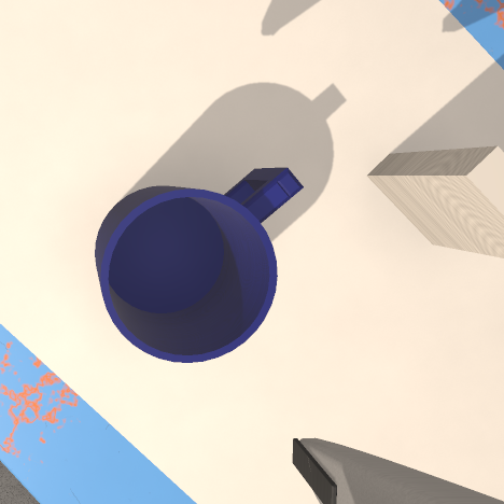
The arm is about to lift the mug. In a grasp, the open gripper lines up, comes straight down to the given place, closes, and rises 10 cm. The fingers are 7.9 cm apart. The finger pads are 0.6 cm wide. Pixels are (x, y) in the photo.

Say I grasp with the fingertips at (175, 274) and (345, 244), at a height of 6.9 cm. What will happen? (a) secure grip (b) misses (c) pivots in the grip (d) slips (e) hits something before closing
a
